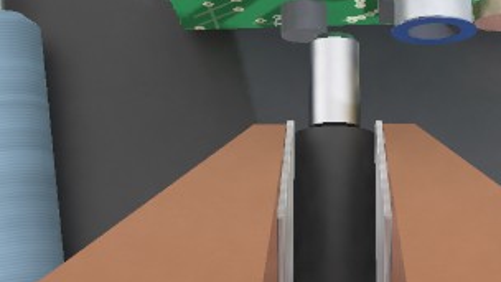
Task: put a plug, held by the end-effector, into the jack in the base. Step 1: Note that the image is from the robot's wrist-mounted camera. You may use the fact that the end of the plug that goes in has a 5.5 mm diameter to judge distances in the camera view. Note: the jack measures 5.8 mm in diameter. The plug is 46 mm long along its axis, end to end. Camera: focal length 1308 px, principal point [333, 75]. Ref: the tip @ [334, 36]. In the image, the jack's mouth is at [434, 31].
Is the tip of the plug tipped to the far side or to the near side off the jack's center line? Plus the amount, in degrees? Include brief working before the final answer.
Tip at [334, 36]
20 mm back along its center line: [334, 217]
If it were straight, that would be at [338, 216]
The difference has a component of 1.1 px to the far side
At about 1.67 px/mm, that's 1.1 / 1.67 = 0.7 mm
Its tail end leans asin(0.7 / 20) = 2° that way, so its tip points to the near side
Final answer: Near side, 2°
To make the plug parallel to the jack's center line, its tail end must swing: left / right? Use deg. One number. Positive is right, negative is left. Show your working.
Tip at [334, 36]
20 mm back along its center line: [334, 217]
If it were straight, that would be at [338, 216]
The difference has a component of 4.1 px left
At about 9.38 px/mm, that's 4.1 / 9.38 = 0.4 mm
Its tail end leans asin(0.4 / 20) = 1° that way, so its tip points right
Final answer: 1
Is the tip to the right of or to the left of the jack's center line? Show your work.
Tip at [334, 36], jack at [434, 31]
Gap along the axis ≈ 0.2 mm
Pushed straight in, it lands at [334, 34]
Its miss has a component of 99.8 px left
Scale that way ≈ 9.07 px/mm
Offset = 99.8 / 9.07 = 11.0 mm
Final answer: Left
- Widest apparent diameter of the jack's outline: 53 px
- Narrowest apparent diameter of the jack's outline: 16 px
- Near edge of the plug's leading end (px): [333, 32]
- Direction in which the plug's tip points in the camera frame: [0.00, -0.97, 0.24]
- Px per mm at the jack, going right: 9.1
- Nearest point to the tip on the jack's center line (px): [434, 32]
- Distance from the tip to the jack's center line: 11.0 mm
